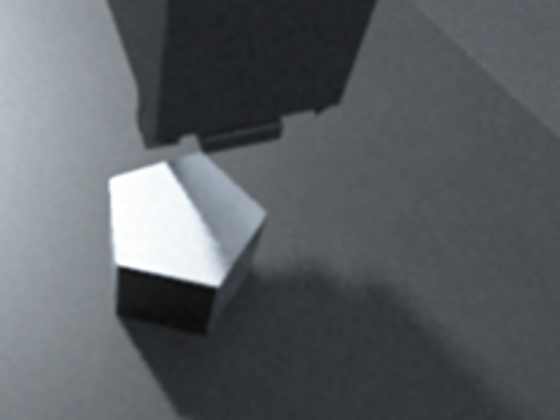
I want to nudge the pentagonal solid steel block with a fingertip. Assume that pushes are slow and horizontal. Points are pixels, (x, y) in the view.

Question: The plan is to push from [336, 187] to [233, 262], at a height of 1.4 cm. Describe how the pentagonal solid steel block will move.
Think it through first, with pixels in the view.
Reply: In the view, it goes mostly left.
The center of mass is at [178, 246]. Projected to the push's height, it's at [177, 250].
The push's line passes below the center of mass.
Pushing left, below the center of mass, turns it clockwise.
Answer: It slides, and turns clockwise by about 25° (seen from above).
